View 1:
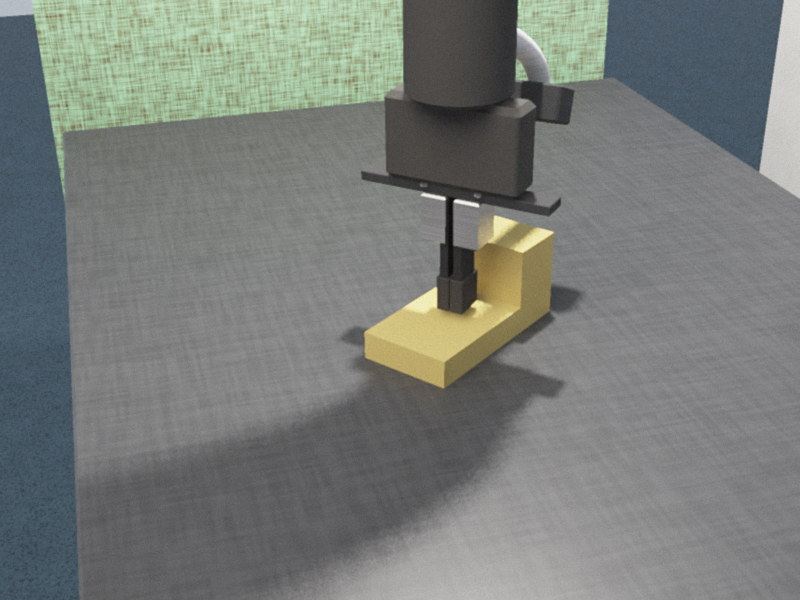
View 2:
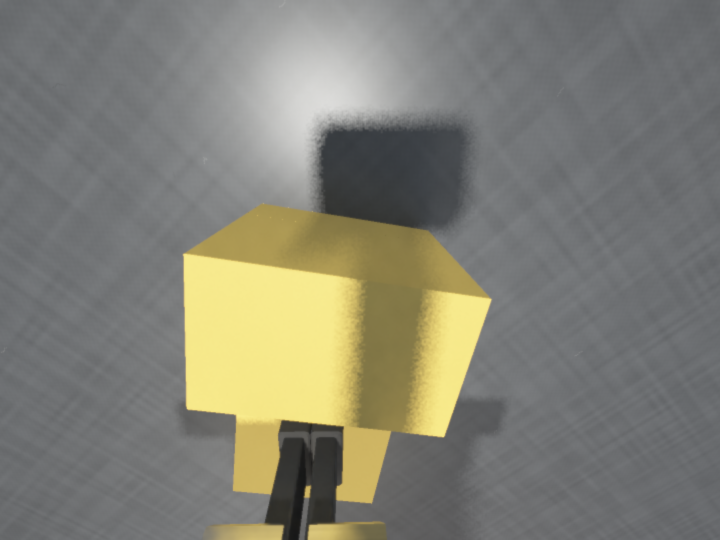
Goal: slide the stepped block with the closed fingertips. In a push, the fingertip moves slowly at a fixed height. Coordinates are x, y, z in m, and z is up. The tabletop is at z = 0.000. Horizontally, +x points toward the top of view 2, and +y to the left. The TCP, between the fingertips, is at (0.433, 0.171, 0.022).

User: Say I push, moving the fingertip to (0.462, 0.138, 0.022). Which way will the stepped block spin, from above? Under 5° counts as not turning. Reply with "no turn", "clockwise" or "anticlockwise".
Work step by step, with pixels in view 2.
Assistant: The push goes from (318, 405) to (420, 330).
In view 2, it goes mostly right.
The center of mass is at (326, 352).
The push's line passes below the center of mass.
Pushing right, below the center of mass, turns it counterclockwise.
Answer: anticlockwise

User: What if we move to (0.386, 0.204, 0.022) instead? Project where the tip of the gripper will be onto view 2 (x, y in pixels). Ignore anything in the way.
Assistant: (239, 502)

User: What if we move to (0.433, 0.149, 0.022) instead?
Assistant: (383, 404)

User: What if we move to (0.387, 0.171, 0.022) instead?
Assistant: (323, 498)
